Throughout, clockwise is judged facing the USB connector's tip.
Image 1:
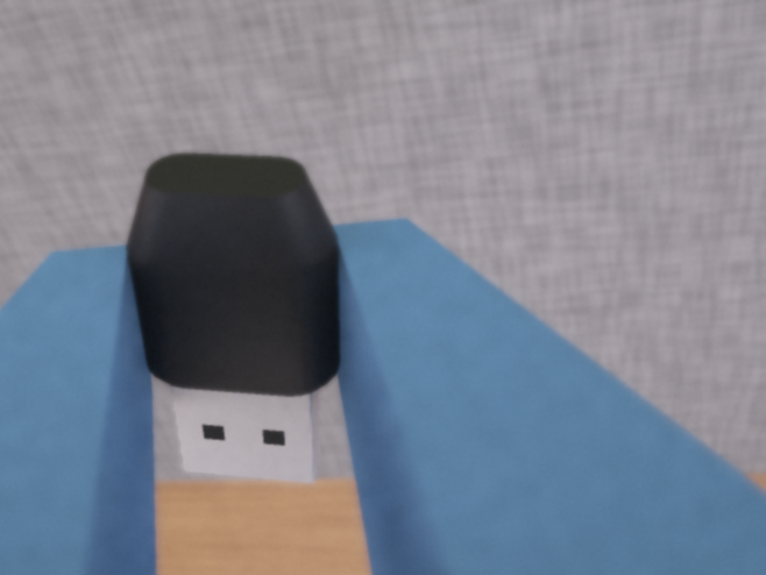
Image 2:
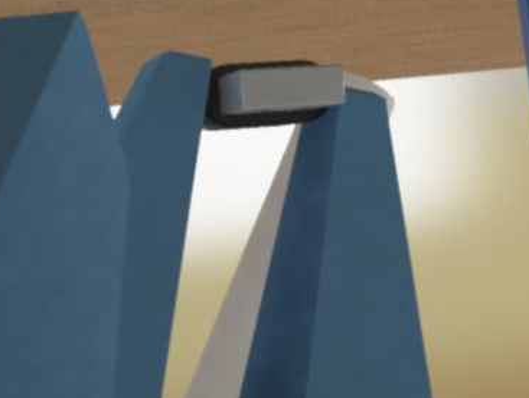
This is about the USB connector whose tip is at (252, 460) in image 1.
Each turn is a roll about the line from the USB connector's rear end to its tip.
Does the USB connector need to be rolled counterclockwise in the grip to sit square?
no
